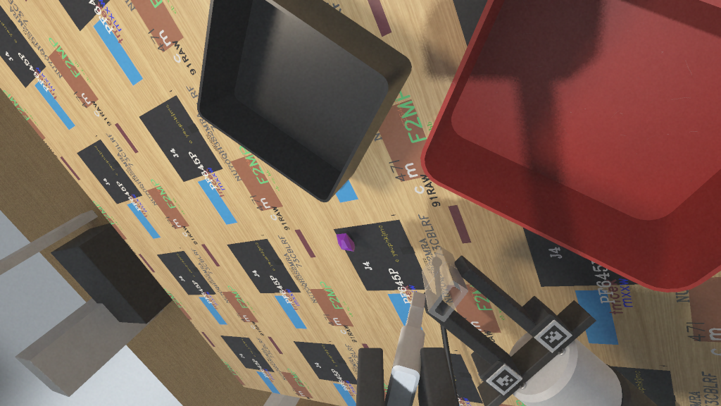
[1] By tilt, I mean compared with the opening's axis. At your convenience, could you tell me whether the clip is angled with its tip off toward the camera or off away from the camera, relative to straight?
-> Toward
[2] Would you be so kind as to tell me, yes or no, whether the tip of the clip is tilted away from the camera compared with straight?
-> No
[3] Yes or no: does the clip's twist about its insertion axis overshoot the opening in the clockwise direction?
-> No
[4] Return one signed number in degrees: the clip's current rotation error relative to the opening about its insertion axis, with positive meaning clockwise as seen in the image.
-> -22
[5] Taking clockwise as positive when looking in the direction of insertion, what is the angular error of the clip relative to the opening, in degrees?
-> -22°
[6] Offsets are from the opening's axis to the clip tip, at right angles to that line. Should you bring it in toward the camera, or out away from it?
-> Out away from it
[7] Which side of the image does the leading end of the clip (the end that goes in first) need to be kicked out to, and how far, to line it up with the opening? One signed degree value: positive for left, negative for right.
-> 8°
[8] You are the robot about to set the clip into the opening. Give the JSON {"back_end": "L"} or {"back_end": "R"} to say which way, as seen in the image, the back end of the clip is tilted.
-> {"back_end": "L"}
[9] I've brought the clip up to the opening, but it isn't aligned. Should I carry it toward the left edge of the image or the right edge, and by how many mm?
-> The right edge, 16.0 mm
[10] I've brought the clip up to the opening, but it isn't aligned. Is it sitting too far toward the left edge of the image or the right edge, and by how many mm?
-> The left edge, 16.0 mm
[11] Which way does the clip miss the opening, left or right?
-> left
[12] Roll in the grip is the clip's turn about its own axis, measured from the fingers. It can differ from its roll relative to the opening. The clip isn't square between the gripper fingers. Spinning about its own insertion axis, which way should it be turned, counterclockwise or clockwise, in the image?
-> counterclockwise
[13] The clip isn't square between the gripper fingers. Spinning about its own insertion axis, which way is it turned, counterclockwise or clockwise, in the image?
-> clockwise
